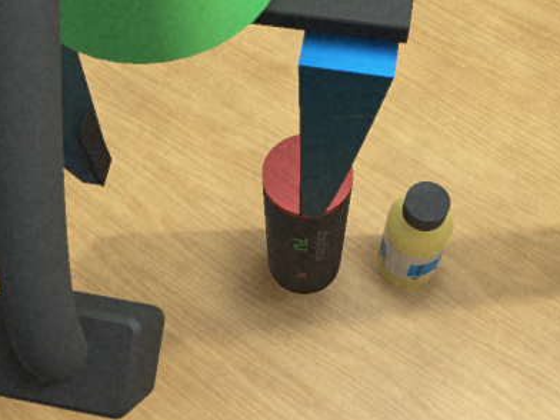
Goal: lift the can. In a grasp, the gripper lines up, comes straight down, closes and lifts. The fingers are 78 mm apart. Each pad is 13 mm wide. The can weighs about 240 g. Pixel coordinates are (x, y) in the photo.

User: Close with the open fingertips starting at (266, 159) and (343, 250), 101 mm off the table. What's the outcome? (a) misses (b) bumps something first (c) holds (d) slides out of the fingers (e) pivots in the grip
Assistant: c
